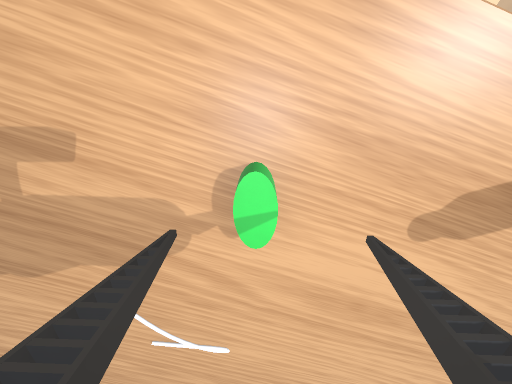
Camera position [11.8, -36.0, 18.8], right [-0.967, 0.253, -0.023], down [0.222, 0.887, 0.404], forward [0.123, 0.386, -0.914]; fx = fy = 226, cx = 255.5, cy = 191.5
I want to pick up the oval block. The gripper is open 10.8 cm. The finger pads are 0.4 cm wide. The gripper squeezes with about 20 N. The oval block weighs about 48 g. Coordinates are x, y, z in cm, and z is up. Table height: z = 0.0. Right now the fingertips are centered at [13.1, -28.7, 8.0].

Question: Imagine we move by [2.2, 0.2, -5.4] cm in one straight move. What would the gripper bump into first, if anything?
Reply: Nothing

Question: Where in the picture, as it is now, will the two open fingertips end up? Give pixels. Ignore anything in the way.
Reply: [175, 201] and [309, 205]

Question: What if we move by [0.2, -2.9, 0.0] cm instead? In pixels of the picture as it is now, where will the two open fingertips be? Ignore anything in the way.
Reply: [152, 187] and [359, 193]

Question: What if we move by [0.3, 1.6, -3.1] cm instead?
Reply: [195, 227] and [344, 232]

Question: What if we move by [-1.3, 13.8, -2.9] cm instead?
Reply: [259, 335] and [377, 339]

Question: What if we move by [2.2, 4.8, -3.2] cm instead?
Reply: [188, 264] and [324, 268]

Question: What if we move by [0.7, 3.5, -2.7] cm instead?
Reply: [198, 252] and [344, 257]

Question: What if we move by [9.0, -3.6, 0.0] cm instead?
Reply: [3, 211] and [195, 217]

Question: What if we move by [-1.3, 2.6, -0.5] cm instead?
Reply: [213, 256] and [386, 262]

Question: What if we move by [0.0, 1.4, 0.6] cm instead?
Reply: [182, 257] and [372, 264]
